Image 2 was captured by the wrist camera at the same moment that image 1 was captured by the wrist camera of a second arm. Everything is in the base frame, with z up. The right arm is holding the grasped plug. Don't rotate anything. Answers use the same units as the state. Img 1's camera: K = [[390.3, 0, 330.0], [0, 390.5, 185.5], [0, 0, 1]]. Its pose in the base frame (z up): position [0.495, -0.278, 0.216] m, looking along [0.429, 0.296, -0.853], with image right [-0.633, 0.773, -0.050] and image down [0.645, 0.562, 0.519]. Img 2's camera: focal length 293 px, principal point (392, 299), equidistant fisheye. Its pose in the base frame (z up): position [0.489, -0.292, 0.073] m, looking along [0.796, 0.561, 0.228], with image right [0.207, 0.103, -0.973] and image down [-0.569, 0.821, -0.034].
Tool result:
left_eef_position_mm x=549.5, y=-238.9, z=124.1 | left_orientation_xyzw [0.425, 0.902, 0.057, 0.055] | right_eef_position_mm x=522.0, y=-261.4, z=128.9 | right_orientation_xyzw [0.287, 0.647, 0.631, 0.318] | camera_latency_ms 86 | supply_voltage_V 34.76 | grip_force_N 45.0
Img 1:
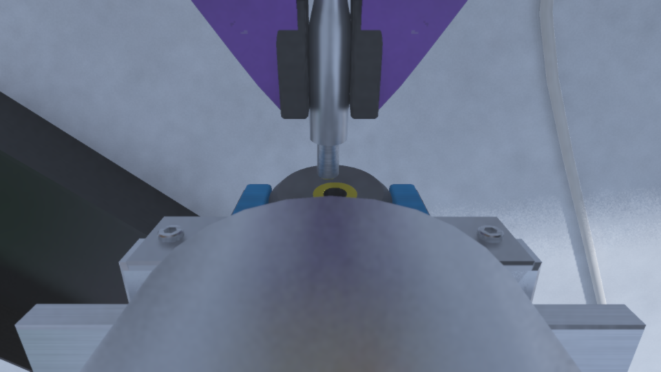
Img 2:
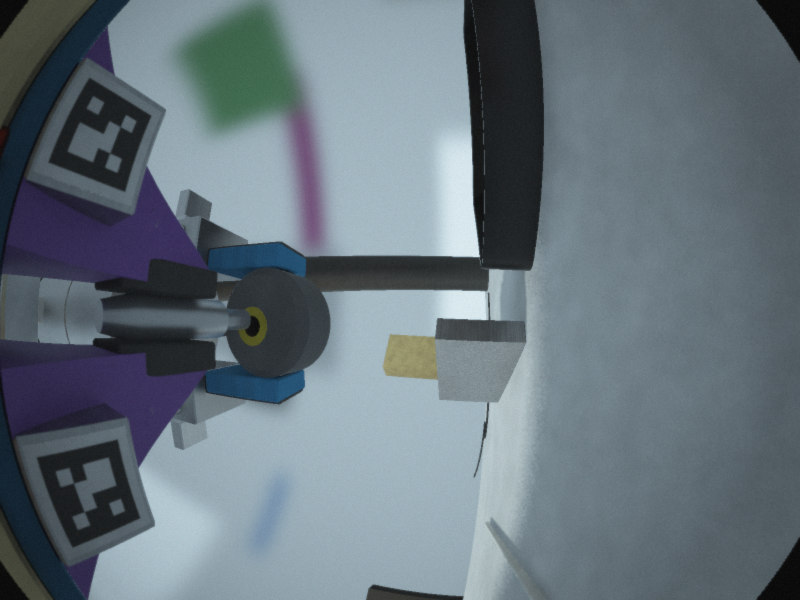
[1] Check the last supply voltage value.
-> 34.76 V

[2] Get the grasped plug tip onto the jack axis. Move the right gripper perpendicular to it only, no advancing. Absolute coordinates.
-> x=520.8, y=-259.9, z=130.3
